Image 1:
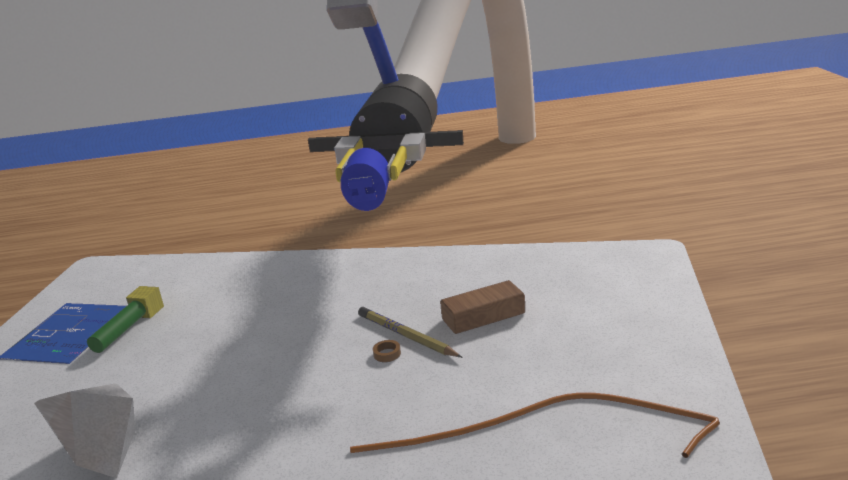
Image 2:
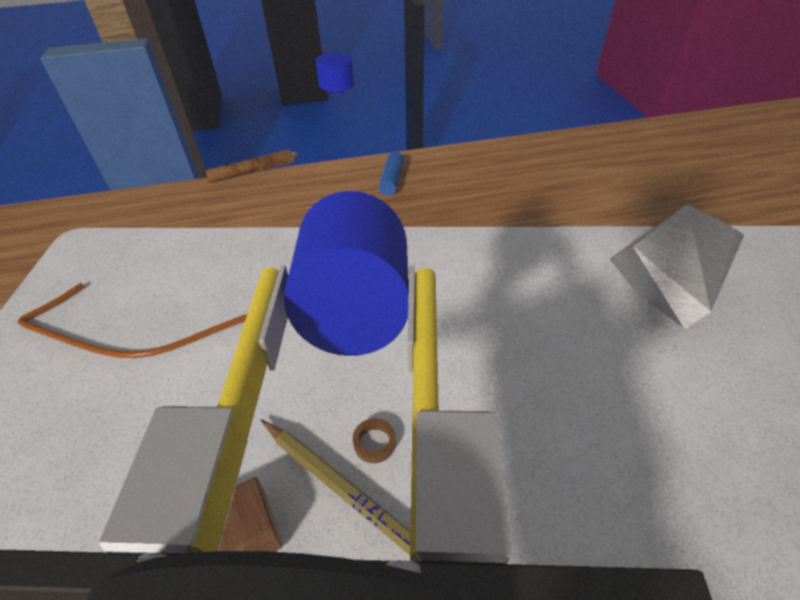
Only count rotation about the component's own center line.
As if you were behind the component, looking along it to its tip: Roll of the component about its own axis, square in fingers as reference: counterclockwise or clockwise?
Clockwise
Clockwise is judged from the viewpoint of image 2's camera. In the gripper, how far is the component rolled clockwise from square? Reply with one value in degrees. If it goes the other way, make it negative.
4
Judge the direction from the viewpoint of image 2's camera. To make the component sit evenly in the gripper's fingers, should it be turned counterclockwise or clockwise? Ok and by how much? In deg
4° counterclockwise
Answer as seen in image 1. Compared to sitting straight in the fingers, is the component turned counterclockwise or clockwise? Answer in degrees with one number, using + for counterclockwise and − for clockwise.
4
